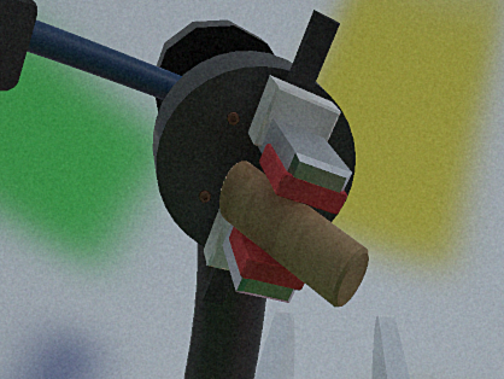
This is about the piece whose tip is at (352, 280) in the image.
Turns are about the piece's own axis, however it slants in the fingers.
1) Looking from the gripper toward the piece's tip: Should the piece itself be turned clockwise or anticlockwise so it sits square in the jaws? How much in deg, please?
16 degrees anticlockwise

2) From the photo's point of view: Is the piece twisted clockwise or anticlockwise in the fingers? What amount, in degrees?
16 degrees anticlockwise

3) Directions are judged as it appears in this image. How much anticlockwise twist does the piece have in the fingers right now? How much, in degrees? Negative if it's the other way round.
16

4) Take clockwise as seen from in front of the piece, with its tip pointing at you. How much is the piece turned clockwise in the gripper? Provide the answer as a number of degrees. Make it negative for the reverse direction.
-16
